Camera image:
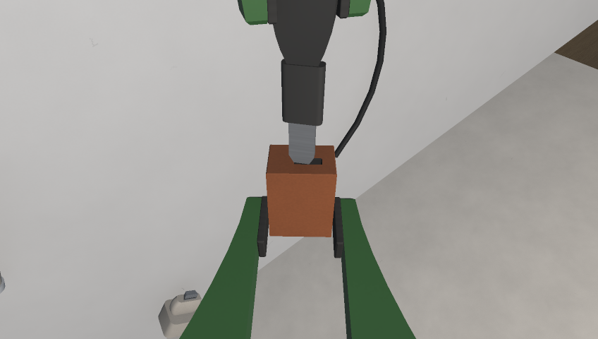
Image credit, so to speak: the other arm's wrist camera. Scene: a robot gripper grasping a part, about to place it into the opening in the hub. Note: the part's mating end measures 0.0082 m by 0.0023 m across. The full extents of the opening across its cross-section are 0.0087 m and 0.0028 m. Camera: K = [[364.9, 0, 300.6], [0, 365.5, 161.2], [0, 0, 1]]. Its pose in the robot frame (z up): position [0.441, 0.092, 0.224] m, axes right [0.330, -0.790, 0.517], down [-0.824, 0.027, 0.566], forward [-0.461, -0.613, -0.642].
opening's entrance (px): (308, 161)
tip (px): (301, 161)
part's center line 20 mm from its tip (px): (302, 108)
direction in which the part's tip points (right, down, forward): [-0.01, 0.79, 0.62]
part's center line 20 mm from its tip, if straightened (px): (302, 108)
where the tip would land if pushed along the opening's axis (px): (301, 164)
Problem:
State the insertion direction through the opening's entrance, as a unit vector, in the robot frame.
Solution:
[-0.94, -0.35, 0.04]
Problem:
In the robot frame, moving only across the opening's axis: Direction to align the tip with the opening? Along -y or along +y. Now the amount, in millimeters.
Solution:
2.5 mm -y
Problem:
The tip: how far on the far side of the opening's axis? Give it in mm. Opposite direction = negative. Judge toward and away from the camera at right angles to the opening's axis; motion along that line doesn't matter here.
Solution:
-1.6
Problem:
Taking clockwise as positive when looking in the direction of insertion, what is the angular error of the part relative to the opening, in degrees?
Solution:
10°
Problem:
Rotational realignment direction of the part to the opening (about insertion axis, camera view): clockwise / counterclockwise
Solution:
counterclockwise
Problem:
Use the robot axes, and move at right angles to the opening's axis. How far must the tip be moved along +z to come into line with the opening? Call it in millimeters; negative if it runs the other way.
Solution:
-0.2
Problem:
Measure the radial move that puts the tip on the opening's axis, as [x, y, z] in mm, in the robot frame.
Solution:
[0.9, -2.5, -0.2]
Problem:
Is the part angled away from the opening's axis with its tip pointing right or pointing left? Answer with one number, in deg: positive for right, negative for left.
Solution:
0
